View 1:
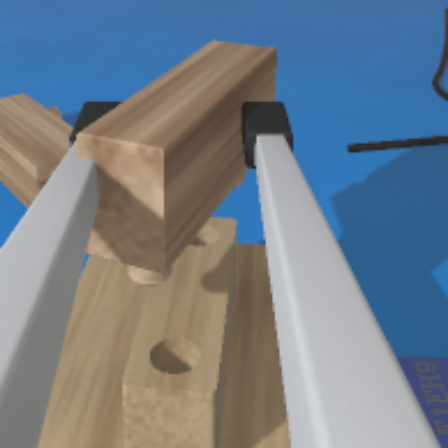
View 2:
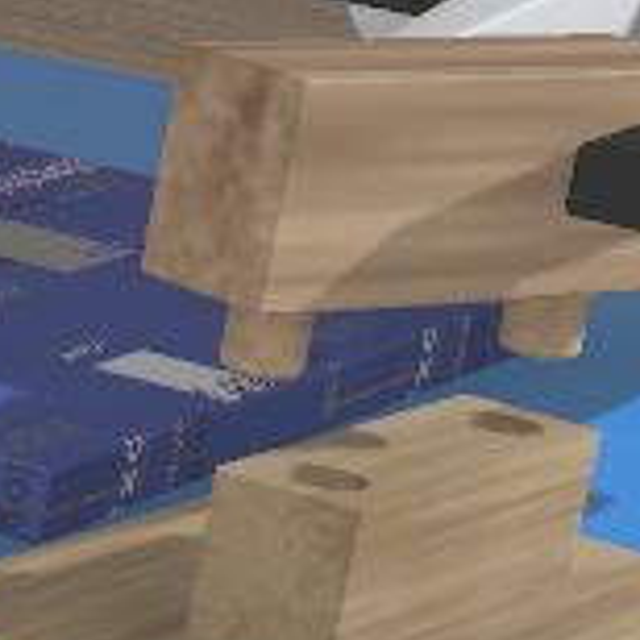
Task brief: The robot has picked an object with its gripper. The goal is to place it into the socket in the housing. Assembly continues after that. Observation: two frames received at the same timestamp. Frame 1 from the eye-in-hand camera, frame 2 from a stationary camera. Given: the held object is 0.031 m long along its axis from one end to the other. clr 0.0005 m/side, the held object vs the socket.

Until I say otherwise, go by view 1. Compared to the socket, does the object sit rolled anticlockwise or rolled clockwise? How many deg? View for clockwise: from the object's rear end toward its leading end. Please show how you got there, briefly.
Across its leading end, its midline runs from (176, 218) to (210, 226)
Matched to the socket, that would run from (174, 221) to (211, 223)
So it's rolled about 17° clockwise
=> clockwise, 17 degrees
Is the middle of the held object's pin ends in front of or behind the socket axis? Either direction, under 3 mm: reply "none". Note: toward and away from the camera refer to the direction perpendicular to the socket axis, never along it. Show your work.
View 1: leading end at (193, 222), socket at (189, 287)
View 2: leading end at (401, 360), socket at (414, 449)
Let g be the gap along the axis, d the offset away from view 1's camera, and s the offset to the right in view 1
s ≈ 0.9 mm
In view 1 it looks 12.6 mm out along the axis: 0.82 g + 0.57 d = 12.6
In view 2 it looks 8.4 mm out along the axis: 0.97 g - 0.22 d + 0.07 s = 8.4
Solving: g = 10.3 mm, d = 7.3 mm
=> behind
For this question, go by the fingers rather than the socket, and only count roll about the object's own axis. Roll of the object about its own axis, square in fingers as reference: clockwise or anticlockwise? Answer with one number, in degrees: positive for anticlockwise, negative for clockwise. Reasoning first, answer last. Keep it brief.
Across its leading end, its midline runs from (176, 218) to (210, 226)
Square in the fingers, that would run from (174, 222) to (212, 222)
So it's rolled about 23° clockwise
=> -23
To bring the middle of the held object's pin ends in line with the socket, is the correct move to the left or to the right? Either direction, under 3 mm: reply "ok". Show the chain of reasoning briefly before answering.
Leading end at (193, 222), socket at (189, 287)
Gap along the axis ≈ 10.3 mm
Pushed straight in, it lands at (193, 266)
Its miss has a component of 4.5 px to the right
Scale that way ≈ 4.82 px/mm
Offset = 4.5 / 4.82 = 0.9 mm
=> ok
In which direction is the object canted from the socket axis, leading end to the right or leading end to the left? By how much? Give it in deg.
0 degrees
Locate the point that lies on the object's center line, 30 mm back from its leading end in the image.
(192, 86)
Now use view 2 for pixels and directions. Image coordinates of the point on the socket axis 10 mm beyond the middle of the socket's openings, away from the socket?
(434, 353)
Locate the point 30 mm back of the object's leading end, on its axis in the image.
(463, 62)
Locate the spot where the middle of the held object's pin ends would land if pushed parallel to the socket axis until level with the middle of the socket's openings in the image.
(381, 459)
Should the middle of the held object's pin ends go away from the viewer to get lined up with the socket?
yes
